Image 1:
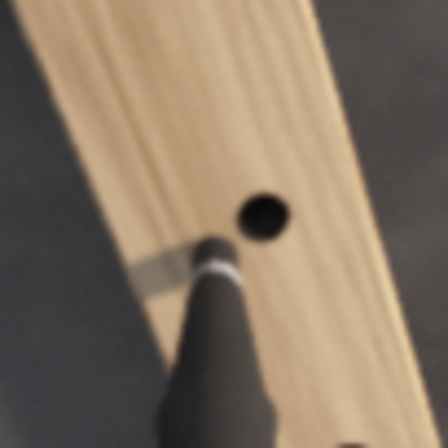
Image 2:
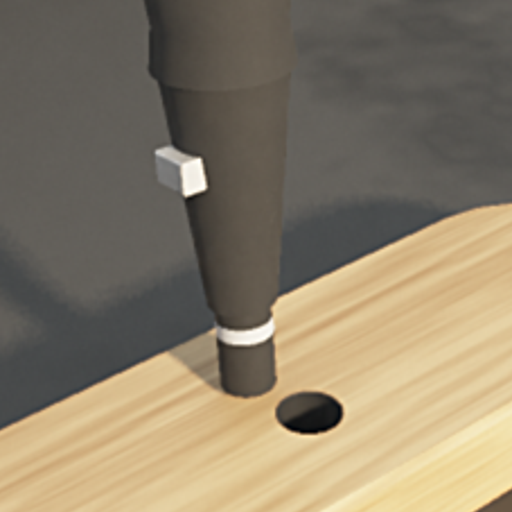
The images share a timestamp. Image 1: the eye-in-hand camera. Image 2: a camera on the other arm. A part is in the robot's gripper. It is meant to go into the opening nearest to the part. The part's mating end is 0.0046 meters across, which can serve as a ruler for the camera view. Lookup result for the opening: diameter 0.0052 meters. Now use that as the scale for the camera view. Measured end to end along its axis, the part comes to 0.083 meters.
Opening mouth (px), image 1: (263, 218)
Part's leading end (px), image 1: (215, 255)
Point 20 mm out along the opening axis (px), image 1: (297, 339)
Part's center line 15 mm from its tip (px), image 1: (216, 345)
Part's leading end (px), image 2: (248, 383)
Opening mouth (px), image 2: (309, 412)
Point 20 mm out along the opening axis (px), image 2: (307, 193)
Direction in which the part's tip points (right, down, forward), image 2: [0.04, 0.88, 0.47]
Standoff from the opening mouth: 0 mm
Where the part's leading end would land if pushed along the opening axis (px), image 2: (249, 387)
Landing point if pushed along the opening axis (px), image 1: (214, 253)
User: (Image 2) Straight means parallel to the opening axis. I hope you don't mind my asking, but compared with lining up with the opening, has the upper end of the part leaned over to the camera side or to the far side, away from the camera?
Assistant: Far side
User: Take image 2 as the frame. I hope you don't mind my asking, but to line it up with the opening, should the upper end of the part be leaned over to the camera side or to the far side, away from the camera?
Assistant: Camera side
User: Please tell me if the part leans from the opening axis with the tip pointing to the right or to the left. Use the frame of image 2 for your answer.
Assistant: Right
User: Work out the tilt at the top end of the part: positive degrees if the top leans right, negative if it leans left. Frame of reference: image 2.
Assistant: -2°
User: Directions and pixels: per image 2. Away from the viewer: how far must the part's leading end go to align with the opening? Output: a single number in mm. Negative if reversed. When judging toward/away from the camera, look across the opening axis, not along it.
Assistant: -3
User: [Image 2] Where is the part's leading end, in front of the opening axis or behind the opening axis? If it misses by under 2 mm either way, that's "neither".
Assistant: Behind
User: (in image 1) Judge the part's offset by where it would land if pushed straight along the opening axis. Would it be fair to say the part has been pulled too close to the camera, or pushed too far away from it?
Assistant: pushed
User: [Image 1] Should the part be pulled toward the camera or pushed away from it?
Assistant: pulled
